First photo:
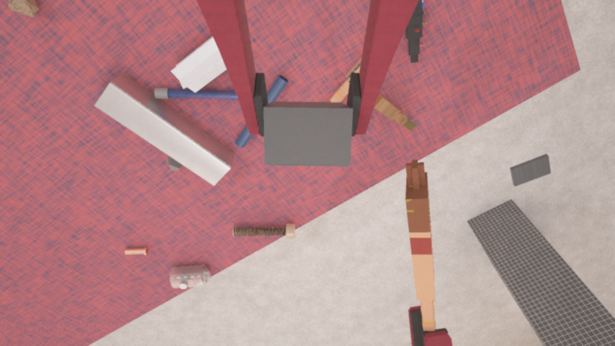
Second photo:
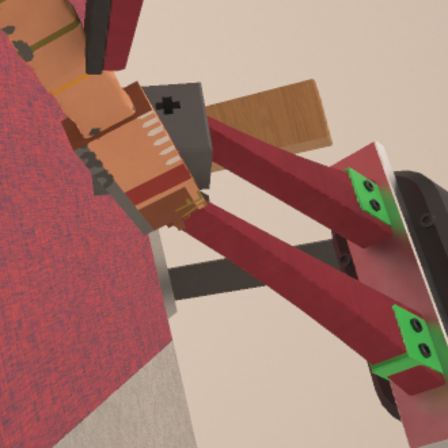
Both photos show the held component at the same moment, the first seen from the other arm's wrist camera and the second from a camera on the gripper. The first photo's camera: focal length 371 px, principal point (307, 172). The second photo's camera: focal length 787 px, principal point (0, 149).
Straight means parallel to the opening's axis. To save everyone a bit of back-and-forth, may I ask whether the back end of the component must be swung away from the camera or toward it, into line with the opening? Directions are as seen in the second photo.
Away
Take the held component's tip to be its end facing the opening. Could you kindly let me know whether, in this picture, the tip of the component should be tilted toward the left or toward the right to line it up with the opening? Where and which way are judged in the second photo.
The tip should be tilted toward the left.
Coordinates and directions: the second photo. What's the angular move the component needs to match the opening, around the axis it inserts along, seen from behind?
17 degrees clockwise
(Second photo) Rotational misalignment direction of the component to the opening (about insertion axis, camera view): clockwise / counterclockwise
counterclockwise
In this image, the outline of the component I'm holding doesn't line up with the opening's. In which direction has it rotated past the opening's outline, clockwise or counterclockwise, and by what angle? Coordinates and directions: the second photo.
Counterclockwise, 17°.
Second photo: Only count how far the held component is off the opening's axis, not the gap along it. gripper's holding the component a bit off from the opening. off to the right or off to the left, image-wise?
to the right
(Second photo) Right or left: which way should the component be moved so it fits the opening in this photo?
left
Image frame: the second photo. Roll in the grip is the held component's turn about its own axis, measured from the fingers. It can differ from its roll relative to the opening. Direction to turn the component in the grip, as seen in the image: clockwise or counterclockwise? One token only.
clockwise
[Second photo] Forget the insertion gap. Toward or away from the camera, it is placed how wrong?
Too much toward the camera
